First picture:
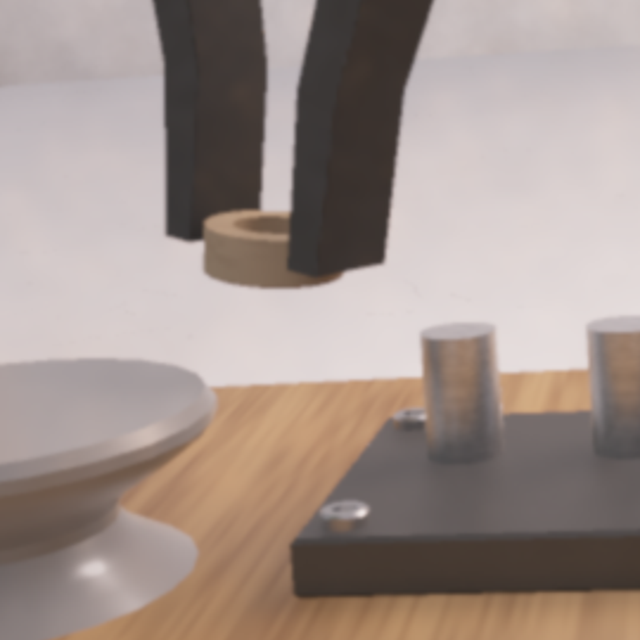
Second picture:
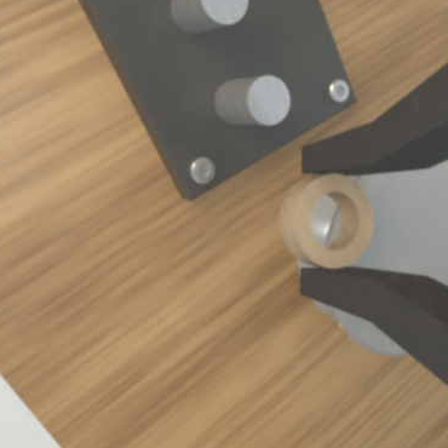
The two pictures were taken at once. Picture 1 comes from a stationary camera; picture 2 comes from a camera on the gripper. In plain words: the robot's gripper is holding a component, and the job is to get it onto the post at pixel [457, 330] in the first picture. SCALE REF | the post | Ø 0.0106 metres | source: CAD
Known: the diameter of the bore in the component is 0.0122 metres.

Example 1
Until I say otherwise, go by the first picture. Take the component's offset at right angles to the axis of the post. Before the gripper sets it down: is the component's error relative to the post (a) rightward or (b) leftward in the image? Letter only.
b
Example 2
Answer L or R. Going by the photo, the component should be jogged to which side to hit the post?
R
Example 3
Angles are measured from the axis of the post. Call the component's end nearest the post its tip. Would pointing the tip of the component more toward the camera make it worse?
No
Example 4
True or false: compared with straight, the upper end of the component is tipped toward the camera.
True
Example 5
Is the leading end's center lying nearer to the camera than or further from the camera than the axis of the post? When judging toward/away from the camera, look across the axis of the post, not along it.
further
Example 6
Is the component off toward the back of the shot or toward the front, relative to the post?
Toward the back
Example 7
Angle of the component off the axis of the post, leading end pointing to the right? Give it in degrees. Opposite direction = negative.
-7
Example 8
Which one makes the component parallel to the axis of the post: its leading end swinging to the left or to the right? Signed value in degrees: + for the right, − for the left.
7
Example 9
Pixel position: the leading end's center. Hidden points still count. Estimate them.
(273, 272)
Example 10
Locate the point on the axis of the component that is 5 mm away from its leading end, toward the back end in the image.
(275, 237)
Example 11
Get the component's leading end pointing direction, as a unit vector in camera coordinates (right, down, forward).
[-0.06, 0.99, 0.09]
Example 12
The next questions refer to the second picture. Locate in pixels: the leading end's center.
(318, 220)
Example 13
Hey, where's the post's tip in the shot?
(269, 100)
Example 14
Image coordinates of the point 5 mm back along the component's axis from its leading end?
(330, 220)
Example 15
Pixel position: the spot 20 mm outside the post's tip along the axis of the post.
(320, 97)
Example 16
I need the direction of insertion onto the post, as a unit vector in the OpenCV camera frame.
[-0.53, -0.13, 0.84]
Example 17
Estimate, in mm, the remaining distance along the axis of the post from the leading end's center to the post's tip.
8.3 mm
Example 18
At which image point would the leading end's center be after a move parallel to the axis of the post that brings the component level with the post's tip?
(298, 215)
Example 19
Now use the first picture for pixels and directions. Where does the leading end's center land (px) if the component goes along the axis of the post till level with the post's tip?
(278, 330)
